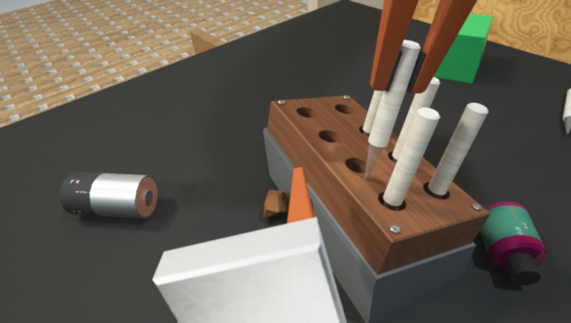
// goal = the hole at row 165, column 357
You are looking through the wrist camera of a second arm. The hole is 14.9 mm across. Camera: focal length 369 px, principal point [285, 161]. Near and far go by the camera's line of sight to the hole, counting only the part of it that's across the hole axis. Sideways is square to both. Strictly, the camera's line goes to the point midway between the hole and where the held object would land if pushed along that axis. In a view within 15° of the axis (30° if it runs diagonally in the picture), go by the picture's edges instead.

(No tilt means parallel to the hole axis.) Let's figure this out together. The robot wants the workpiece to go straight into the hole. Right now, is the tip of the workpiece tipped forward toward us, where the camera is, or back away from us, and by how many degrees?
Forward toward us, 2 degrees.
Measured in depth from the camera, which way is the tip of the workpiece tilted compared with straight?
Toward the camera
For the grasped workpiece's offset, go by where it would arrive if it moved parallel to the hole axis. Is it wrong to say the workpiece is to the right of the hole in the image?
No
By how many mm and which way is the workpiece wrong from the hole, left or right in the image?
6.7 mm right
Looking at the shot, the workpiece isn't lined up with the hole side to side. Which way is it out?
Right
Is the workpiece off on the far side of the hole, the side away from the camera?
No
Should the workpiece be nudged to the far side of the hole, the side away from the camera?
Yes
